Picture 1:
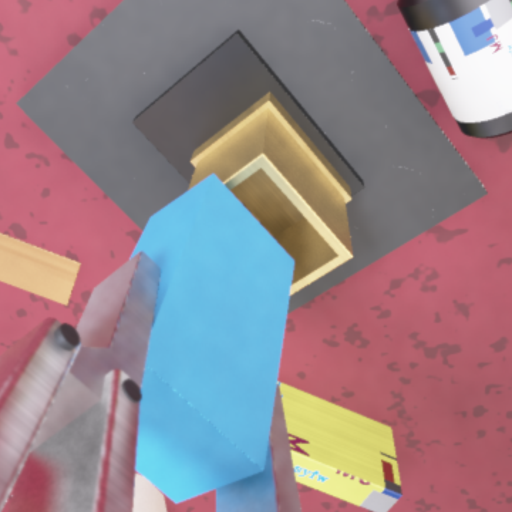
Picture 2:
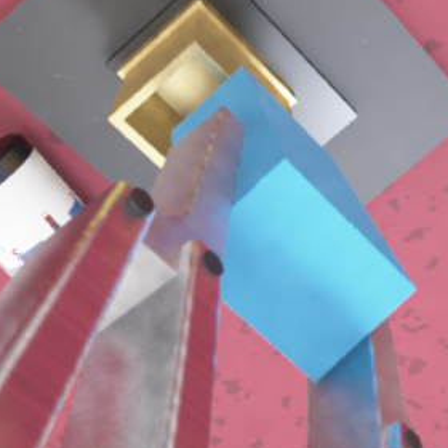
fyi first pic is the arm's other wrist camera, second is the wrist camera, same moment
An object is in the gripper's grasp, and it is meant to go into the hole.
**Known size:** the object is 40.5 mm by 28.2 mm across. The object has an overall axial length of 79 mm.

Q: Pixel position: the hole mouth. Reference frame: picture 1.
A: (266, 236)
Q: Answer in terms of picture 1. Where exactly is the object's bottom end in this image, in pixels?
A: (222, 238)
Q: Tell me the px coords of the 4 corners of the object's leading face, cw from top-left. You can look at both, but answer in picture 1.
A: (150, 216), (213, 173), (294, 261), (230, 297)
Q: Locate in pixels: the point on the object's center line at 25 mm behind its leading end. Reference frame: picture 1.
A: (207, 287)
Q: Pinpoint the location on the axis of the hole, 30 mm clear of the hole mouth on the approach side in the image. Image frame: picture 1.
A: (262, 288)
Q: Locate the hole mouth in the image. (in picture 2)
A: (206, 134)
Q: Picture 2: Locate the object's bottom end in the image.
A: (253, 144)
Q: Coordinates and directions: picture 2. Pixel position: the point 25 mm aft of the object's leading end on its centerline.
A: (264, 174)
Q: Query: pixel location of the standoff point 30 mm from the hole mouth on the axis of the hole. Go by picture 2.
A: (203, 179)
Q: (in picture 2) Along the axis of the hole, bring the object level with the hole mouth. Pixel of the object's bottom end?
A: (252, 136)
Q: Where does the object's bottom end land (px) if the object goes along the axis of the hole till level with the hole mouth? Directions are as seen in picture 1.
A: (224, 230)
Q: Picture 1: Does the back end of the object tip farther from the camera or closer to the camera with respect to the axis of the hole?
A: farther
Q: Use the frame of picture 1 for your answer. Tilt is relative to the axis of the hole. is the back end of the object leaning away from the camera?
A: yes
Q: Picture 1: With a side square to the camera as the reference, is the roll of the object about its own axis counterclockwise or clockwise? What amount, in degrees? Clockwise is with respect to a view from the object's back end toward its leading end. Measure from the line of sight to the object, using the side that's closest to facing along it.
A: 34 deg clockwise
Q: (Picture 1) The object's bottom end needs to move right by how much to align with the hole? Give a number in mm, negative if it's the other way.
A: +14.3
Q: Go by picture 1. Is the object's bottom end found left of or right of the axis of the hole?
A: left
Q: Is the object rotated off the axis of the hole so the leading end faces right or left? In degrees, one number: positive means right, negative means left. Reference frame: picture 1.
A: +4
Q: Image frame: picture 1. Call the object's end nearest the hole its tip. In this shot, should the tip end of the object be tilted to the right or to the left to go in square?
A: It should be tilted to the left.
